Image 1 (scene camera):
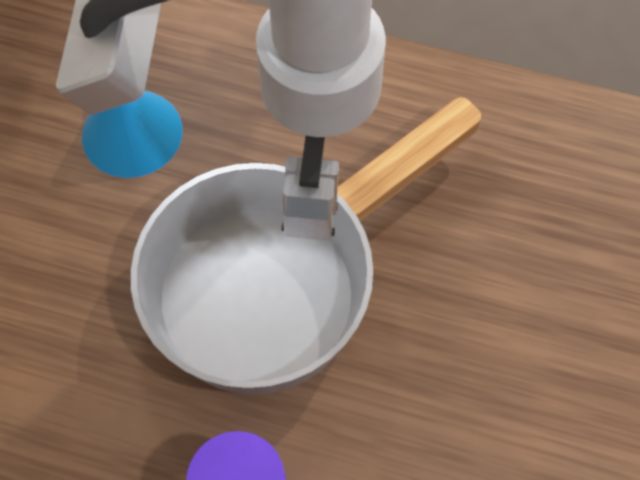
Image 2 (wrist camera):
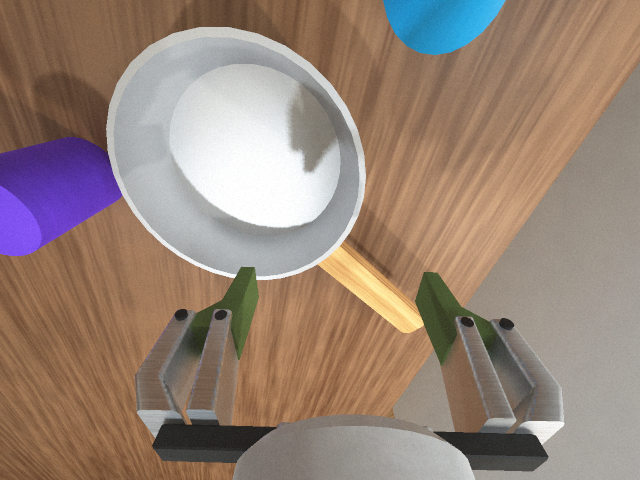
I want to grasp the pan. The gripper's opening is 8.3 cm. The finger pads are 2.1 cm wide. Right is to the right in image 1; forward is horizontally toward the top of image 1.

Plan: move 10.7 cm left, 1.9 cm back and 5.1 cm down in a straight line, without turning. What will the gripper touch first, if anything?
The pan
